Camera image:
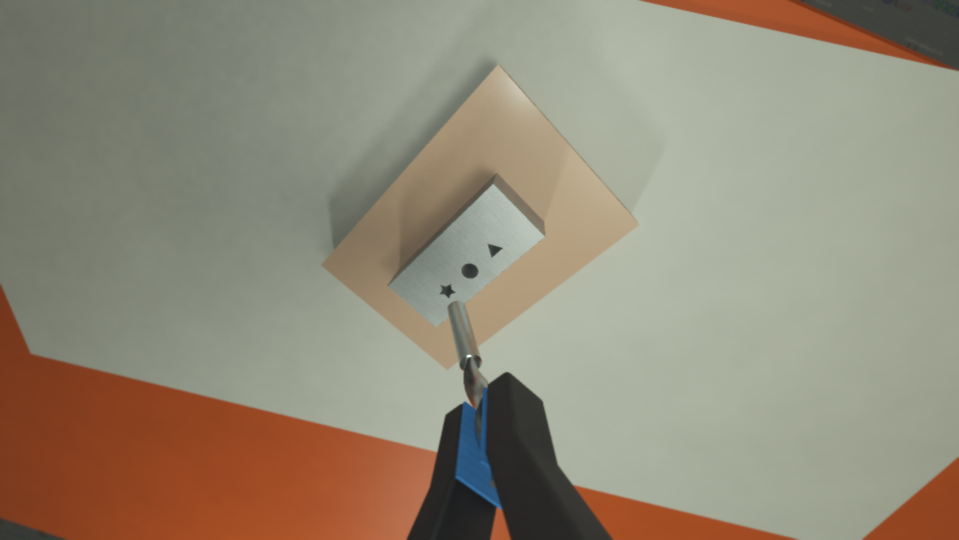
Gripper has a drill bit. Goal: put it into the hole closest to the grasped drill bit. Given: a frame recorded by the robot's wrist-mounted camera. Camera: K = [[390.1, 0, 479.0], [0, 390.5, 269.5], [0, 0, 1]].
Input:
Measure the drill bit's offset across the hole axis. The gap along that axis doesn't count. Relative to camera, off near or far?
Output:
Near

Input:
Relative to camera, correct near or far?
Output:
Far

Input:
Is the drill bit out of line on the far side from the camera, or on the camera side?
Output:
On the camera side, 2.3 mm.

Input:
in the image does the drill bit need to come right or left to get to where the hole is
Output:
right

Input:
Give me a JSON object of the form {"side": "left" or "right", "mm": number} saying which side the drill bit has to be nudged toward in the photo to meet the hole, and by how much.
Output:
{"side": "right", "mm": 0.9}

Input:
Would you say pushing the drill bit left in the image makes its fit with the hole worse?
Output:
Yes

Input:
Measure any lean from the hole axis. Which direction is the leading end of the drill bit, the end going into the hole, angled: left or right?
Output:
left

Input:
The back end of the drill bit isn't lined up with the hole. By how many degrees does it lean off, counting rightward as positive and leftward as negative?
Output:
+18°

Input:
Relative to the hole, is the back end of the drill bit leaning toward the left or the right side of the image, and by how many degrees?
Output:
Toward the right side, 18 degrees
